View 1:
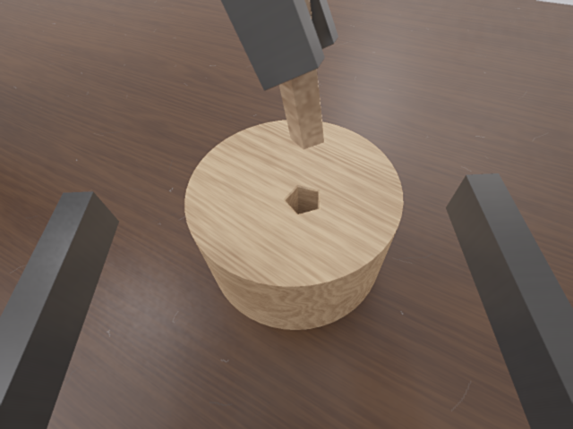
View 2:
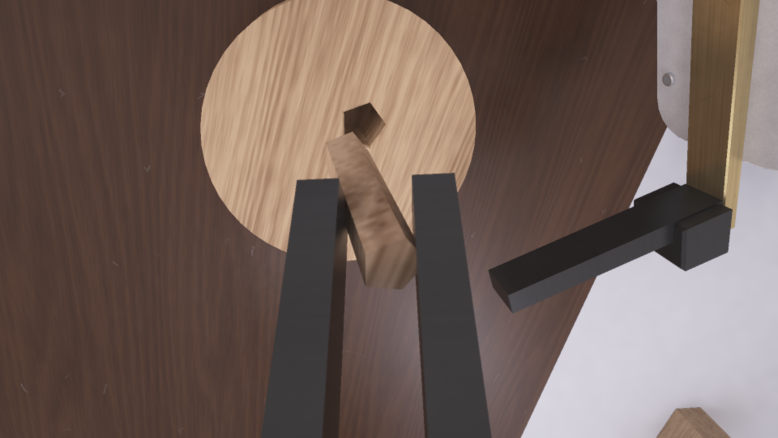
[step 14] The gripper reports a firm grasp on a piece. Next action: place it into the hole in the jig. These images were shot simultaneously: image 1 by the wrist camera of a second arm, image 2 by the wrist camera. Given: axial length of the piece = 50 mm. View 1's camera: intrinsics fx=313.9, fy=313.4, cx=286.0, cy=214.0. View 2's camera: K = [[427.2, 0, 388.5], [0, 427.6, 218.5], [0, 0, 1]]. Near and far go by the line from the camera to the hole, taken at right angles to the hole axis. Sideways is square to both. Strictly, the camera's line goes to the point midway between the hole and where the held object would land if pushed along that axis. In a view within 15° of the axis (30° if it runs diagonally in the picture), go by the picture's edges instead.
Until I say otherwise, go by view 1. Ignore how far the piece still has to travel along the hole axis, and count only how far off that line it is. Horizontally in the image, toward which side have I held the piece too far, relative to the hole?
The right.

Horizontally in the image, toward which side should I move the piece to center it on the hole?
The left.

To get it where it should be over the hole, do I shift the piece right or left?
left

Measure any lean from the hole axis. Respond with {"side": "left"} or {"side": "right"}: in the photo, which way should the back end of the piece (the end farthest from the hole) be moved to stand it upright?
{"side": "right"}

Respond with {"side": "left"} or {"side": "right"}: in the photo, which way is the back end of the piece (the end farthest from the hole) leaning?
{"side": "left"}

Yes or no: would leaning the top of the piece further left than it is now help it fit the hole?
no

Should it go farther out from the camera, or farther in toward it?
Farther in toward the camera, 8.9 mm.
